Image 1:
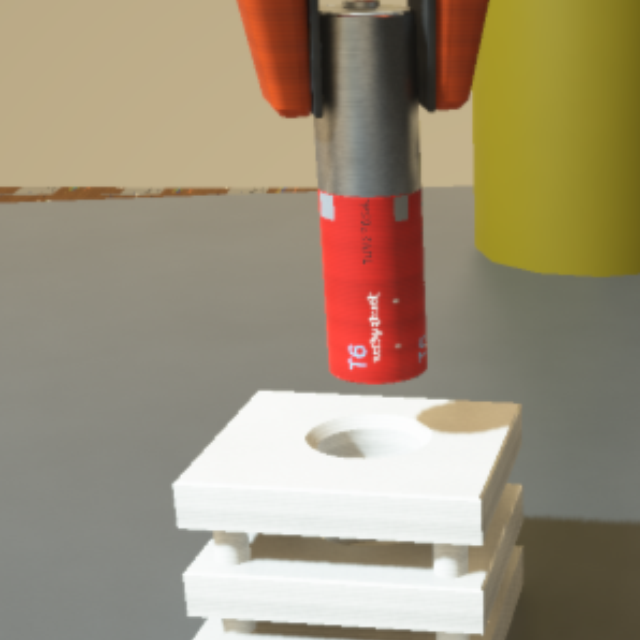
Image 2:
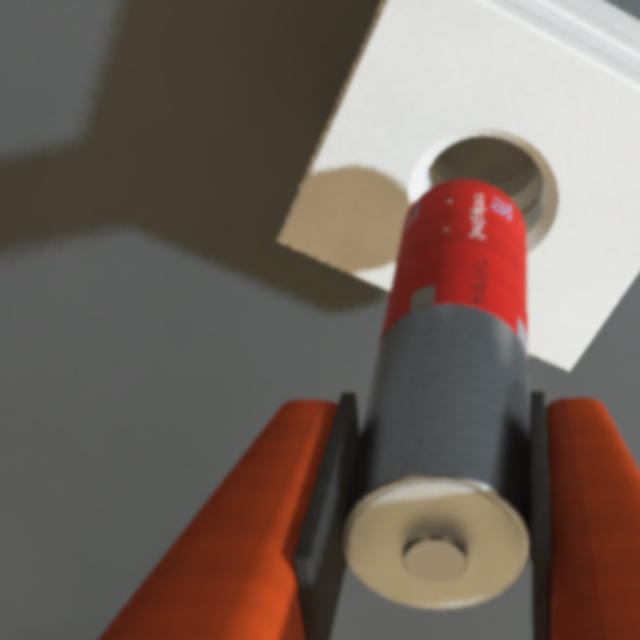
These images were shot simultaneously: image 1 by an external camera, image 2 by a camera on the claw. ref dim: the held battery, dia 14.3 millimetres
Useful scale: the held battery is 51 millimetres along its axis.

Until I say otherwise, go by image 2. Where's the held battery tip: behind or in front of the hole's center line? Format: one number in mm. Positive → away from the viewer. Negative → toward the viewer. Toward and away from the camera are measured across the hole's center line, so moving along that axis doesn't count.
-0.2
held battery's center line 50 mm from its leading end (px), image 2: [436, 549]
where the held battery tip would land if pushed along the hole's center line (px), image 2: [468, 196]
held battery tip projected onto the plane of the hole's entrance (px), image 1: [381, 435]
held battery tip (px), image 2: [464, 235]

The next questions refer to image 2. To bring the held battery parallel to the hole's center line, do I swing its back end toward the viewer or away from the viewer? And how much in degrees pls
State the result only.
0.0°

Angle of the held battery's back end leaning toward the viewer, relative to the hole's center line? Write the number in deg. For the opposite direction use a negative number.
0.0
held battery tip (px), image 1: [378, 370]
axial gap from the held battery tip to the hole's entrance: 10.2 mm
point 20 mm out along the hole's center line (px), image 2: [479, 281]
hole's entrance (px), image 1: [368, 435]
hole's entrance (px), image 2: [484, 199]

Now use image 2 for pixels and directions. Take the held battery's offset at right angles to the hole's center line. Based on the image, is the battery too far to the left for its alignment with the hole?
Yes
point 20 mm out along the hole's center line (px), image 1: [361, 305]
